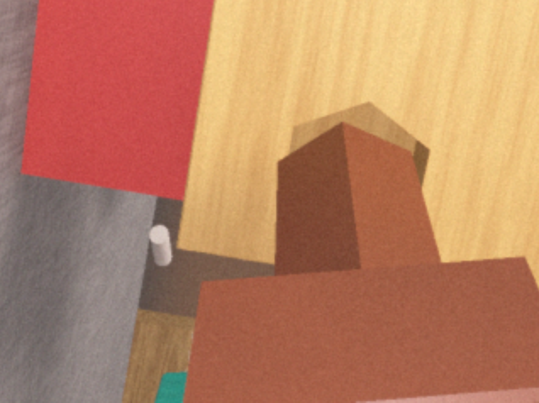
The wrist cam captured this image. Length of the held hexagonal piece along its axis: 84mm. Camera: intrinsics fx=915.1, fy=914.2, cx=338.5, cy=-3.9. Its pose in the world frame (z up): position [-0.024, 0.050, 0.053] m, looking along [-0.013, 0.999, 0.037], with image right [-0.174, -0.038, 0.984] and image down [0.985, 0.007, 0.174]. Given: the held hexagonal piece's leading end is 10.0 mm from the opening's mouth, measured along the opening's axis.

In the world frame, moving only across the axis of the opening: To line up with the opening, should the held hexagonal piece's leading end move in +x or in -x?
+x
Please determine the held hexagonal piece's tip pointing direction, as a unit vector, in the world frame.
[-0.30, 0.95, -0.07]
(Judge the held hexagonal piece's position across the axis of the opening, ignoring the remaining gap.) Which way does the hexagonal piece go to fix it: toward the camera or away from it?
Away from the camera, 1.9 mm.
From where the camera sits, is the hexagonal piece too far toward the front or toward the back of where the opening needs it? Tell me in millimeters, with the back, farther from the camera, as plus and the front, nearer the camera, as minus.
-1.9 mm
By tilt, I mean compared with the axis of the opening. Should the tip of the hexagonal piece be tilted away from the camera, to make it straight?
Yes
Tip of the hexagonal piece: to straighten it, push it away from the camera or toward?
Away
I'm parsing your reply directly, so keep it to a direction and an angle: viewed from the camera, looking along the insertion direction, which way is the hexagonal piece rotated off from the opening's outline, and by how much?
counterclockwise 14°
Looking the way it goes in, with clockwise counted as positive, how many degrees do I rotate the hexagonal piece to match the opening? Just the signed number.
+14
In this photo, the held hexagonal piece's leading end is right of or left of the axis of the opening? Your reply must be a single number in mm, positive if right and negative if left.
-1.8
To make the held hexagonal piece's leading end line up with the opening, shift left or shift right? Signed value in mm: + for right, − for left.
+1.8
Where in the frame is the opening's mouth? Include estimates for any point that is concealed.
(354, 174)
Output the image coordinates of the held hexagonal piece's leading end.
(346, 187)
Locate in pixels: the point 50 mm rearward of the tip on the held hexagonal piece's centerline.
(366, 358)
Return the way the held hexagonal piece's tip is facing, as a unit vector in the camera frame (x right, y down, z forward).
[-0.05, -0.30, 0.95]
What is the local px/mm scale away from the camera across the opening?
4.4
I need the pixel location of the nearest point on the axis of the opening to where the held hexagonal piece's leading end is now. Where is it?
(355, 196)
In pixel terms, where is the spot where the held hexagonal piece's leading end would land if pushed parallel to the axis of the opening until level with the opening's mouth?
(346, 166)
